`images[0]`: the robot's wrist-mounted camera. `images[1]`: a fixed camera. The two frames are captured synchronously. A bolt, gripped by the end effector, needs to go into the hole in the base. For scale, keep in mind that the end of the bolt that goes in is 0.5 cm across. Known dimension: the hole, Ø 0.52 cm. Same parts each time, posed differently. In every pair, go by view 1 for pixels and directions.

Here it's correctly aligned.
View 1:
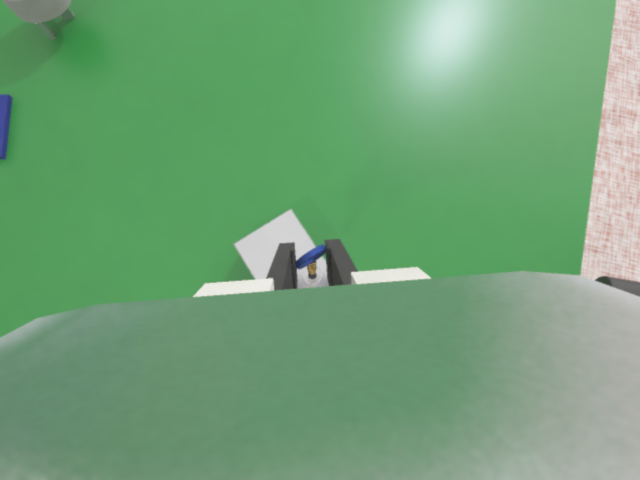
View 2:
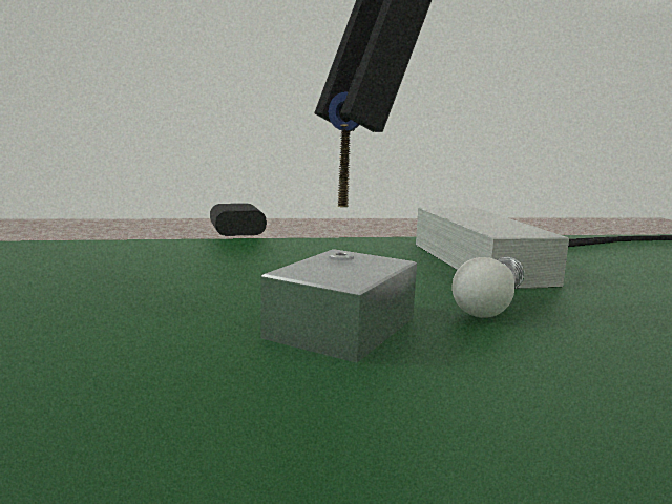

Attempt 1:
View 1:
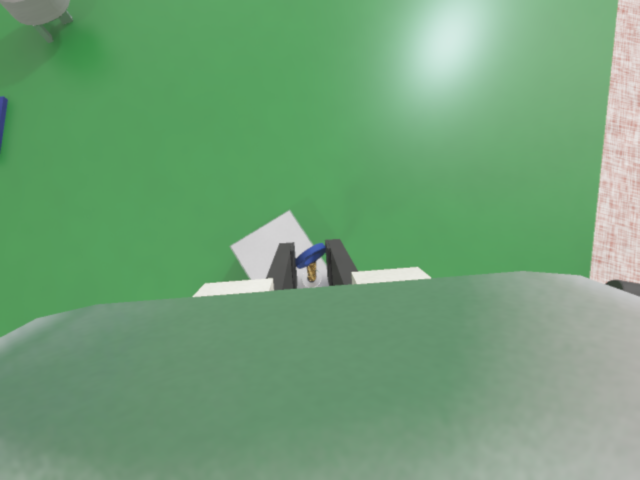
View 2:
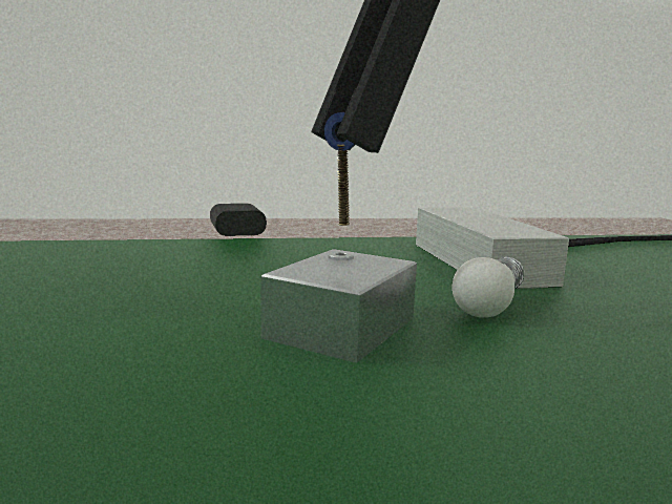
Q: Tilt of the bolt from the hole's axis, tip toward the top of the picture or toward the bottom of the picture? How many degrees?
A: down, 4.0 degrees

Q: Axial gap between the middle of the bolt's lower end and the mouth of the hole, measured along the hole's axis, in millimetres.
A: 13.0 mm

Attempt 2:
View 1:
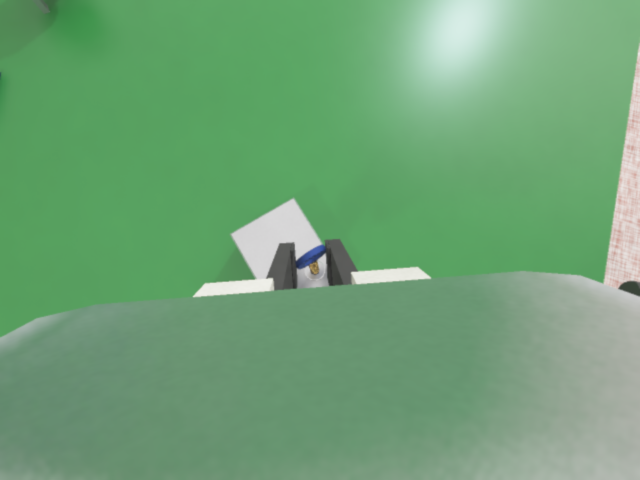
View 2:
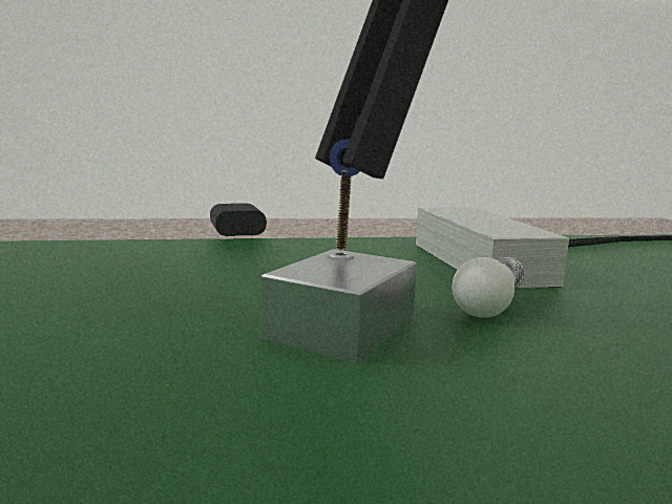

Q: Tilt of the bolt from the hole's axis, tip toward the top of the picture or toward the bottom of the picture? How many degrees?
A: up, 0.5 degrees

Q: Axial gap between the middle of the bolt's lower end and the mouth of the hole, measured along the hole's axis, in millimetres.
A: 2.2 mm

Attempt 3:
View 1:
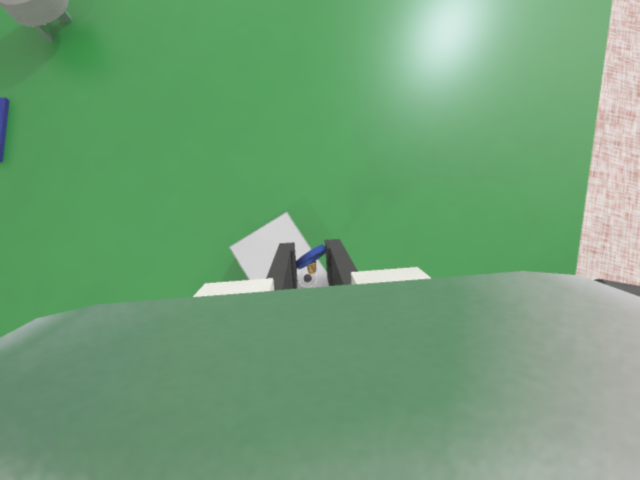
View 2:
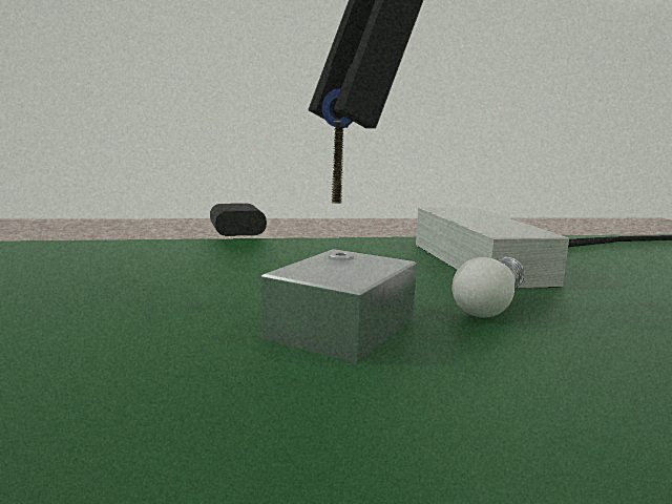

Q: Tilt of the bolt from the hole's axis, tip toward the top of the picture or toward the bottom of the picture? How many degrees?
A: 0.0 degrees

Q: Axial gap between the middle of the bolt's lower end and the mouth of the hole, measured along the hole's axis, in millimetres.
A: 22.4 mm
